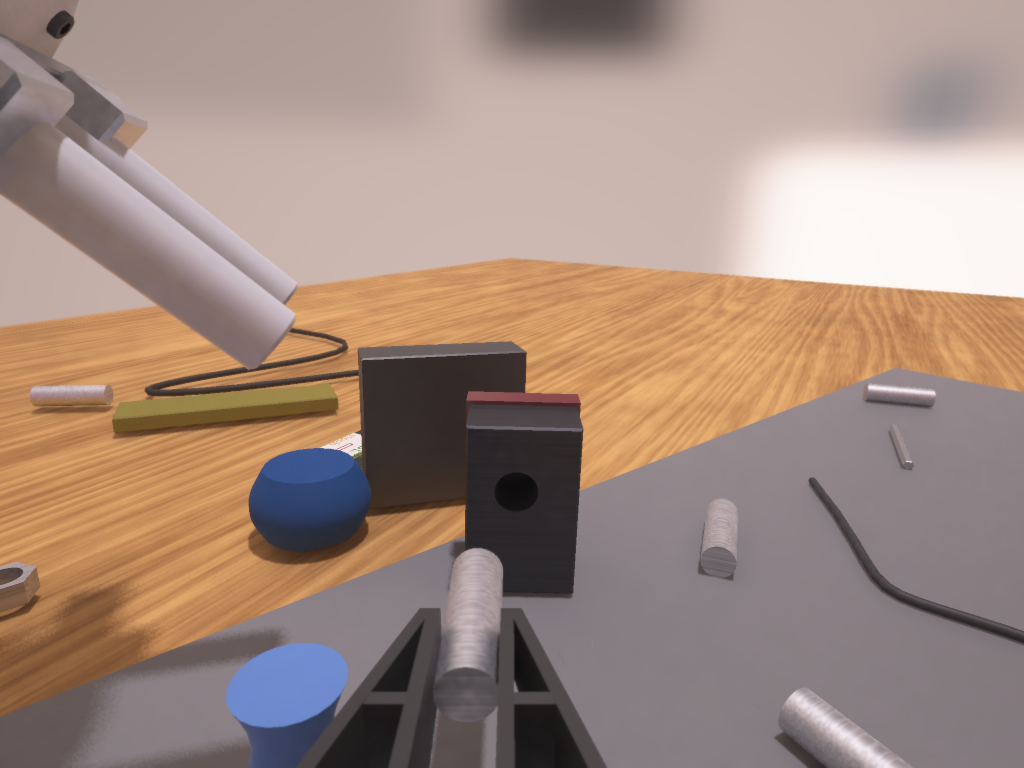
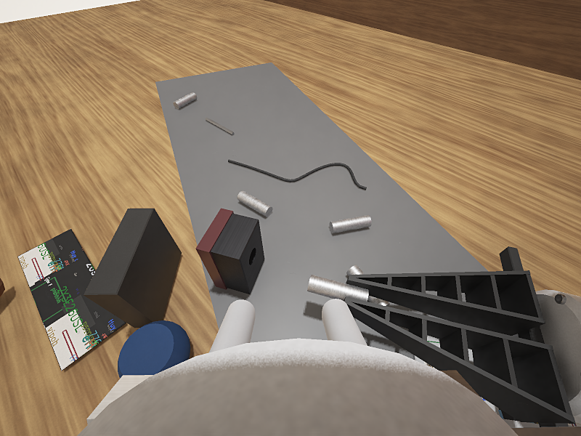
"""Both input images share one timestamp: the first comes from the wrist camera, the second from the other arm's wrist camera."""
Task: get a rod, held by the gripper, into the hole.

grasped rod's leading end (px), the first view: (477, 570)
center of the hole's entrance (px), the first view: (516, 492)
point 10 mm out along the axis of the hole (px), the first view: (516, 509)
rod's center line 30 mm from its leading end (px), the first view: (468, 674)
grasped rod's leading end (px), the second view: (309, 282)
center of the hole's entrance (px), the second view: (252, 256)
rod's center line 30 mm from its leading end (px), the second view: (358, 296)
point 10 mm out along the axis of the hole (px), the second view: (266, 260)
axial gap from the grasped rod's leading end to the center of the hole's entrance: 40.7 mm
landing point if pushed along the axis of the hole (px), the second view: (247, 265)
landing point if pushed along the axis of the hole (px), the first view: (485, 485)

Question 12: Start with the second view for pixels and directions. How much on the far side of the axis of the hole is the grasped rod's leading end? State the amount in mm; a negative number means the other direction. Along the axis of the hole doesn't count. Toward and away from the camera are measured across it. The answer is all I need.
-5.4

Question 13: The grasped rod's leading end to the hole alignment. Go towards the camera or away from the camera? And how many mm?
away, 5.4 mm
